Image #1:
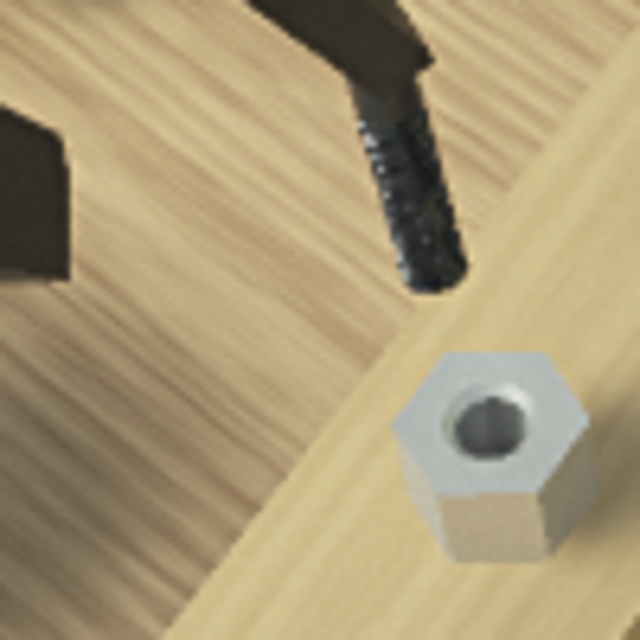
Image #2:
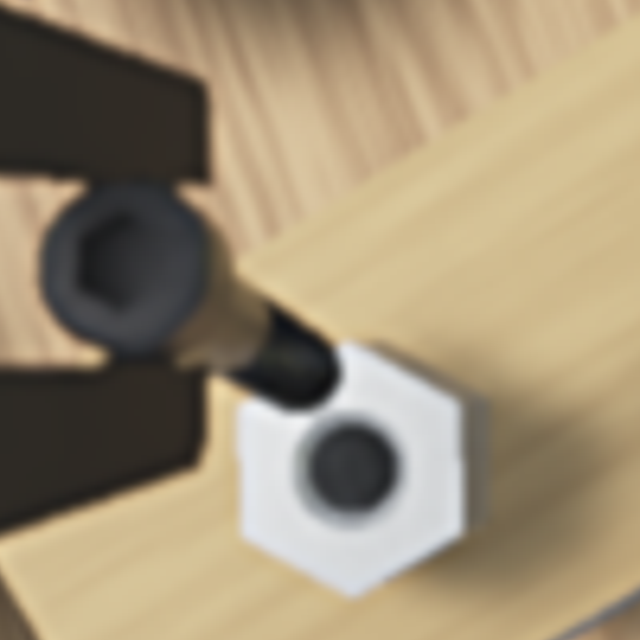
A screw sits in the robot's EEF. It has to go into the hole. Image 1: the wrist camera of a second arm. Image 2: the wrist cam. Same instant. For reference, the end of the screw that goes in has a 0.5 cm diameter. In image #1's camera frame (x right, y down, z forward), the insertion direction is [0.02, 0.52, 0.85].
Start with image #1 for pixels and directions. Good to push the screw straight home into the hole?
Not yet. Tilt the screw's tail end 2° right and 10° to the near side, pivoting on its tip. Shift the screw 0.0017 m right and 0.0057 m to the near side. Then guide it straight in.
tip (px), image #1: (435, 273)
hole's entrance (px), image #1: (490, 421)
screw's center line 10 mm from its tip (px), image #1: (407, 170)
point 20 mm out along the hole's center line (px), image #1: (456, 256)
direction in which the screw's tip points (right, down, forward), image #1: [0.10, 0.65, 0.76]
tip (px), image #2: (301, 372)
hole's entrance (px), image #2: (350, 469)
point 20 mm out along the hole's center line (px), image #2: (257, 496)
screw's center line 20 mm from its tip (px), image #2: (197, 309)
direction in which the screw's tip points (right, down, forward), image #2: [0.05, 0.19, 0.98]
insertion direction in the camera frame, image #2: [0.06, 0.01, 1.00]
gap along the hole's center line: 0.0112 m
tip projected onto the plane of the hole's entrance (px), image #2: (350, 366)
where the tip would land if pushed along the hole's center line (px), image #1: (455, 364)
